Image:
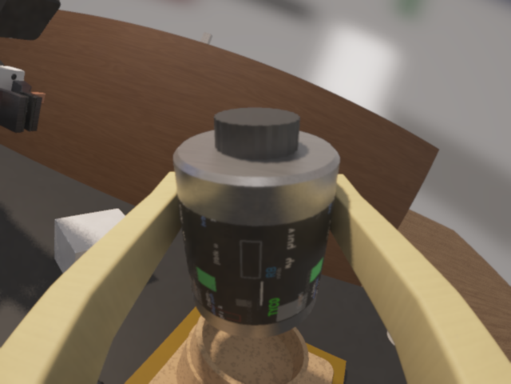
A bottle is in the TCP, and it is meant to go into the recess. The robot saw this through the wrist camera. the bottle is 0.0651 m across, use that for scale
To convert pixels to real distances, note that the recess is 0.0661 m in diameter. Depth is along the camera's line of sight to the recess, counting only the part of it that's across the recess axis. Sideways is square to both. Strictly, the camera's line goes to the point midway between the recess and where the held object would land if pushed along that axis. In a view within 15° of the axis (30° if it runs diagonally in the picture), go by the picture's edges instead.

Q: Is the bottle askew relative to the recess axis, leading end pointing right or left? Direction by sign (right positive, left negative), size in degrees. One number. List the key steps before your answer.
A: Leading end at [254, 290]
50 mm back along its center line: [255, 209]
If it were straight, that would be at [294, 210]
The difference has a component of 32.8 px left
At about 2.24 px/mm, that's 32.8 / 2.24 = 14.6 mm
Its top leans asin(14.6 / 50) = 17° that way, so its leading end points right
Answer: 17
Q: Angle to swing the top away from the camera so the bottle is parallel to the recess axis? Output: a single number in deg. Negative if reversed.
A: 13
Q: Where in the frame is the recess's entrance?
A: [255, 341]
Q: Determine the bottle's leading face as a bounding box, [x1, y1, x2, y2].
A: [197, 254, 311, 336]
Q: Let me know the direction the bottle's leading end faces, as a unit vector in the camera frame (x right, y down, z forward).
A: [0.00, 0.89, 0.45]
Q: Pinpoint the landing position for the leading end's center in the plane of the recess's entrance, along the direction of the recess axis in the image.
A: [232, 331]
